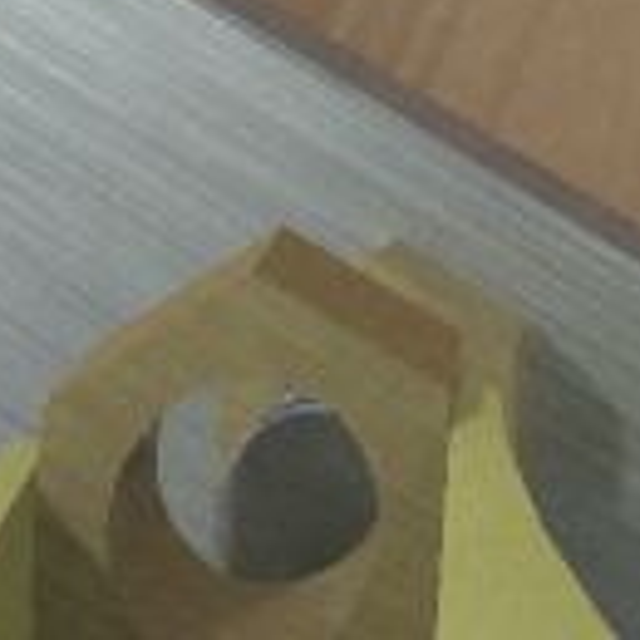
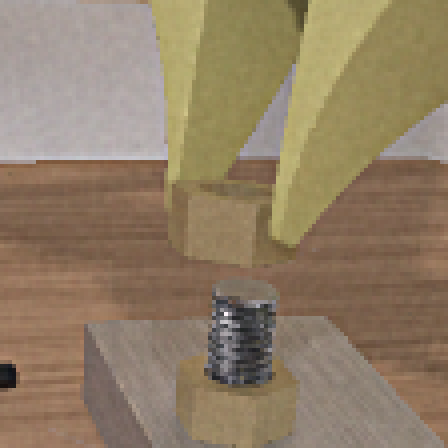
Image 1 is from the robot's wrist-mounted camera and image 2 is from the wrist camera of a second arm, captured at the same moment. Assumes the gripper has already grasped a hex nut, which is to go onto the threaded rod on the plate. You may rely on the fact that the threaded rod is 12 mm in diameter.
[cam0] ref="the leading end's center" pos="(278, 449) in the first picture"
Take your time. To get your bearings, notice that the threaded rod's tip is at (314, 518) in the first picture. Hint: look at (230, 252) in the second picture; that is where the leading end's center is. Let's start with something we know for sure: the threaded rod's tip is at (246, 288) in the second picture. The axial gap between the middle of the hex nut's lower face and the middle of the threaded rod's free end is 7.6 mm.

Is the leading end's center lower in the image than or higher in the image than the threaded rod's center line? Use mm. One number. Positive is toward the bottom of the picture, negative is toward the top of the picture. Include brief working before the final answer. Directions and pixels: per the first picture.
Leading end at (278, 449), threaded rod at (314, 518)
Gap along the axis ≈ 7.6 mm
Pushed straight on, it lands at (309, 414)
Its miss has a component of 104.6 px toward the top of the picture
Scale that way ≈ 20.01 px/mm
Offset = 104.6 / 20.01 = 5.2 mm
So: -5.2
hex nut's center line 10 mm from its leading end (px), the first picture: (244, 525)
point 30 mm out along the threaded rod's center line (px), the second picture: (262, 112)
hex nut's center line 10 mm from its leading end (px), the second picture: (236, 191)
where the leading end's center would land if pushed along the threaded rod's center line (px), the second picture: (227, 295)
